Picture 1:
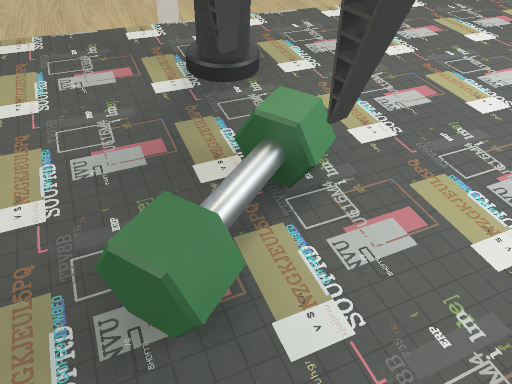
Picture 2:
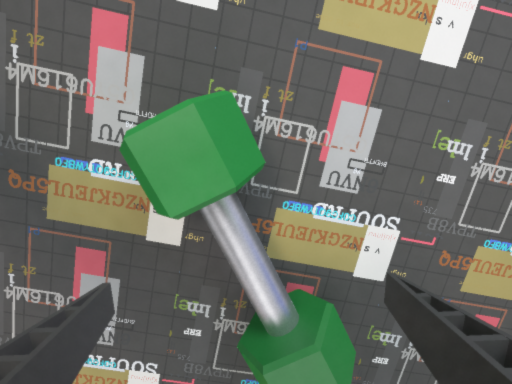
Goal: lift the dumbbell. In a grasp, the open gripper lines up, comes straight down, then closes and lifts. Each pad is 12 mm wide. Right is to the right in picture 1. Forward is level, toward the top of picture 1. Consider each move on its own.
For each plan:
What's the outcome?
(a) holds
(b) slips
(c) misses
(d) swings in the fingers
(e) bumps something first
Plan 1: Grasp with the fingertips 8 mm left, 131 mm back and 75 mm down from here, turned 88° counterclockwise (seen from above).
c
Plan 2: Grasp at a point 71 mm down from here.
b
